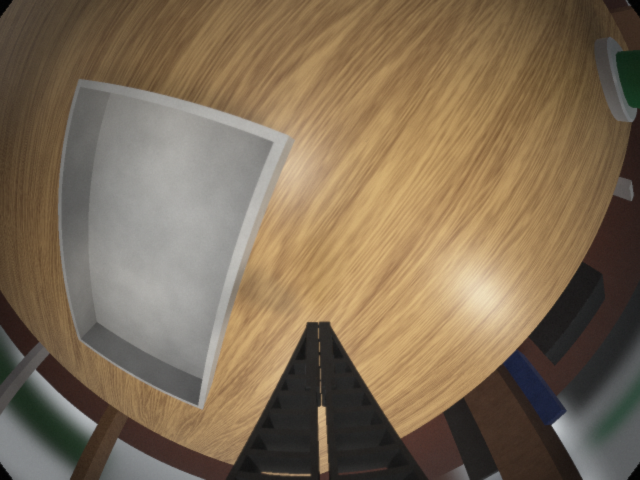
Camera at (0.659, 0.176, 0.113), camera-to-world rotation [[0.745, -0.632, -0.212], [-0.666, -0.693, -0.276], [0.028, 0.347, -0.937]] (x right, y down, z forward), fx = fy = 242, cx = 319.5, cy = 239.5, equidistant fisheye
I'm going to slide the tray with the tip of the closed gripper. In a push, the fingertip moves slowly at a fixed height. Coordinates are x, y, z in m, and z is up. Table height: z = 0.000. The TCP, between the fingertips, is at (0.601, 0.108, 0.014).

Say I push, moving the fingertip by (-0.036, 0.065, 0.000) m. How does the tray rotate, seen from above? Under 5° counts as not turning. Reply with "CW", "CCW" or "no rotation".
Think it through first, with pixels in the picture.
The push goes from (318, 332) to (186, 291).
In the picture, it goes mostly left.
The center of mass is at (141, 267). Projected to the push's height, it's at (135, 272).
The push's line passes through the center of mass.
Pushing left, through the center of mass, slides it with almost no turn.
Answer: no rotation

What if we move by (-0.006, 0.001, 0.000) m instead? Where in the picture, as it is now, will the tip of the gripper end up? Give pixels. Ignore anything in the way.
(308, 337)

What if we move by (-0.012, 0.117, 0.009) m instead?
(128, 195)
